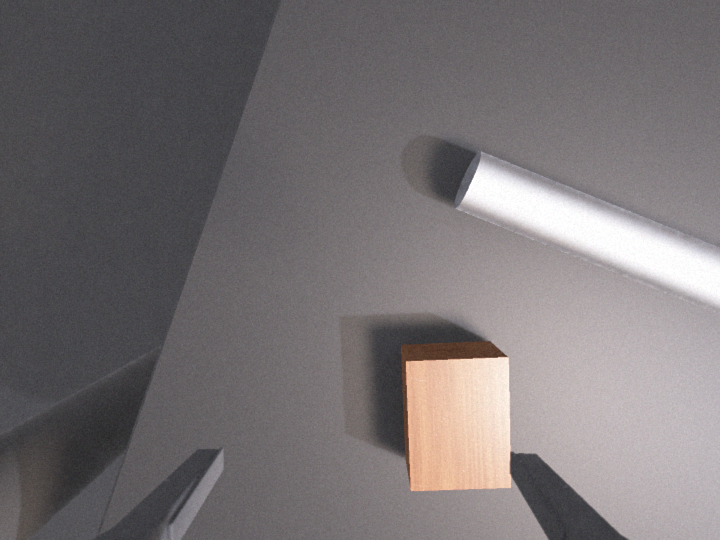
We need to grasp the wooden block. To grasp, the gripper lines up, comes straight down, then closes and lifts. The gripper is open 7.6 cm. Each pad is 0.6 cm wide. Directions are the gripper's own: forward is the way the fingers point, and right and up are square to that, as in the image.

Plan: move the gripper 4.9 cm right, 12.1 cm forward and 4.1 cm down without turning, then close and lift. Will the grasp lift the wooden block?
Yes.

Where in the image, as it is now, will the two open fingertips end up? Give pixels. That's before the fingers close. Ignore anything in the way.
(386, 419) and (527, 420)

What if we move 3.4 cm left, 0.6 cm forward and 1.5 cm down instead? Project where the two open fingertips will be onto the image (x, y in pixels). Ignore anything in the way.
(110, 497) and (378, 501)

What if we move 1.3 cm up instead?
(222, 411) and (511, 415)
